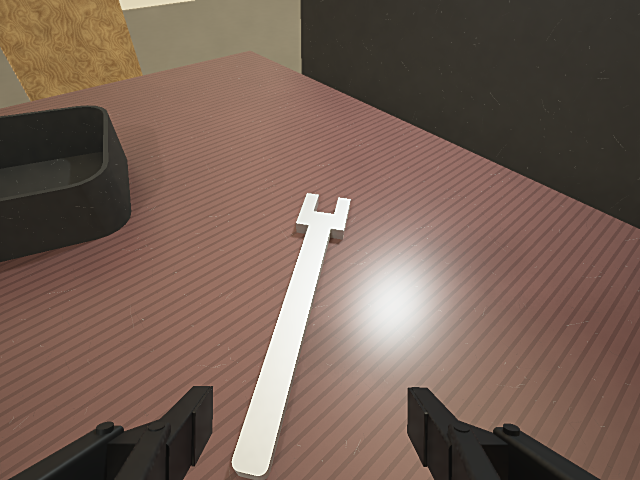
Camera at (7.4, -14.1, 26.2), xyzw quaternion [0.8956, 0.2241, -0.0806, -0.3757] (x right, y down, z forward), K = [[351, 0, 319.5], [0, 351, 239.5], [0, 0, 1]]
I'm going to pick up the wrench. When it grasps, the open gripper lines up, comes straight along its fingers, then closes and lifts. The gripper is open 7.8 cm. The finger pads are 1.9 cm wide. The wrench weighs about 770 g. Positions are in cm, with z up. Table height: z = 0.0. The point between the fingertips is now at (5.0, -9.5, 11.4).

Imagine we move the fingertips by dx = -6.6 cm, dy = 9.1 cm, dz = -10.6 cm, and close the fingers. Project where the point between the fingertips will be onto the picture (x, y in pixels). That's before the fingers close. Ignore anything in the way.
(292, 316)

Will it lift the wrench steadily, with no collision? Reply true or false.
false

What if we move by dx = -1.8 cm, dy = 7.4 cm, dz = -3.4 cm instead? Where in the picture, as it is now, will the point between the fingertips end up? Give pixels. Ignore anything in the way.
(341, 305)

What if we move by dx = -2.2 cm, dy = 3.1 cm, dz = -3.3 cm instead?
(301, 359)
